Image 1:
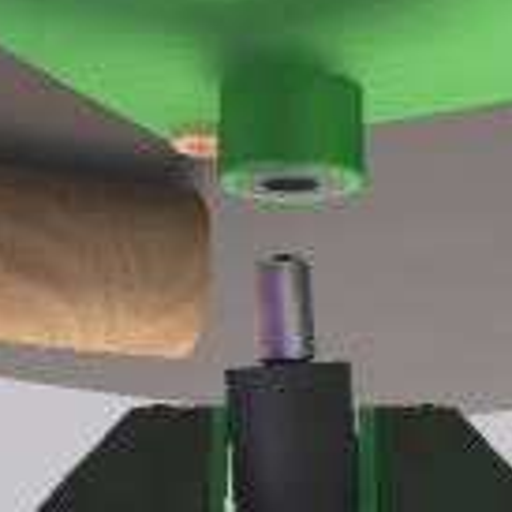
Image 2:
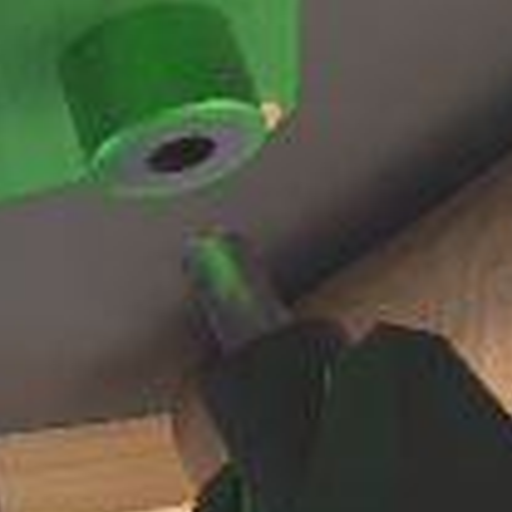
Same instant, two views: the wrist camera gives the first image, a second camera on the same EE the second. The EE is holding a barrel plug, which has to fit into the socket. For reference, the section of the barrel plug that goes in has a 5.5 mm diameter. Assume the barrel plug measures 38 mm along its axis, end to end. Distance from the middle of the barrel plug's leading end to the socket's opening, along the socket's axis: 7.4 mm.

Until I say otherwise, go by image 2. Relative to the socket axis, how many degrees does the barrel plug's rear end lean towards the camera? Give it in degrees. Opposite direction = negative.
1

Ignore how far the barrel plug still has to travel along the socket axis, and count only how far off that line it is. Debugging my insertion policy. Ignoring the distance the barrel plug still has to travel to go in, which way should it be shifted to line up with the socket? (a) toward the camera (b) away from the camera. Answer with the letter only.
a

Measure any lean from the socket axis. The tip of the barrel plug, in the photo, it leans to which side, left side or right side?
left

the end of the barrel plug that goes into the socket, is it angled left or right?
left
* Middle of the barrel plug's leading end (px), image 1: [279, 256]
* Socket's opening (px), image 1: [290, 184]
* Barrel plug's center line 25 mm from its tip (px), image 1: [297, 506]
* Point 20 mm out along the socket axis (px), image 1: [289, 381]
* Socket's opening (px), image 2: [180, 154]
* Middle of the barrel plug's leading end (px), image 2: [207, 241]
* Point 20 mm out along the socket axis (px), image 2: [262, 380]
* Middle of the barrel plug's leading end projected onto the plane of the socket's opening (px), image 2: [179, 160]
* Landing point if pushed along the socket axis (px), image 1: [280, 185]

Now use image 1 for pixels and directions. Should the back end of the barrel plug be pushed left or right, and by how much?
Left, 4°
